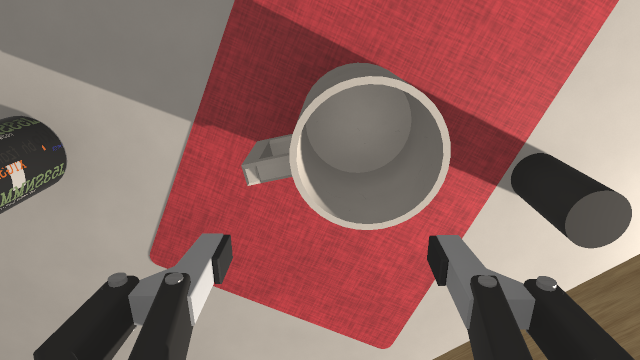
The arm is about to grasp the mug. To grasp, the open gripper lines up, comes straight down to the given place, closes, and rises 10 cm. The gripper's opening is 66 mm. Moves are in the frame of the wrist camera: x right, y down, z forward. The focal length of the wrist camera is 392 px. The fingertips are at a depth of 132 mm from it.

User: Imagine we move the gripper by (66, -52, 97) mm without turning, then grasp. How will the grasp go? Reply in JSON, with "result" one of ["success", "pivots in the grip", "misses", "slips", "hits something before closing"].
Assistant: {"result": "success"}

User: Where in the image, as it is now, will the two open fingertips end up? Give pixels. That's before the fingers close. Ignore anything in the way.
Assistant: (382, 130) and (495, 130)
